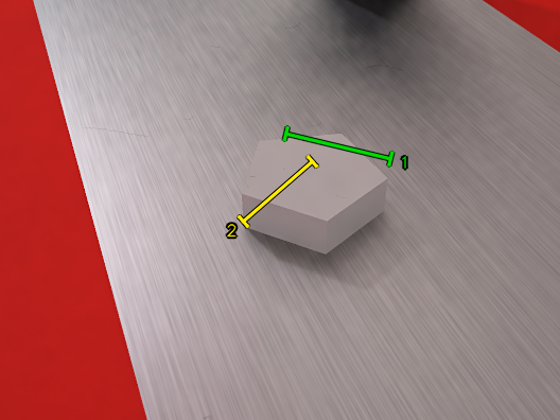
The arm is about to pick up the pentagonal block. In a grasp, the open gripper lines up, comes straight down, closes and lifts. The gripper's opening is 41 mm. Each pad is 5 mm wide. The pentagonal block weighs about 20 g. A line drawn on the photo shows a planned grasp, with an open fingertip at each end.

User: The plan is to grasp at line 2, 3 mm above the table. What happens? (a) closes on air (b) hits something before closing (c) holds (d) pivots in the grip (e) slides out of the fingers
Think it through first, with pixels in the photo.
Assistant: Open fingertips: [243, 221] and [312, 161]
Way in: a finger hits the pentagonal block at [315, 137].
Answer: b
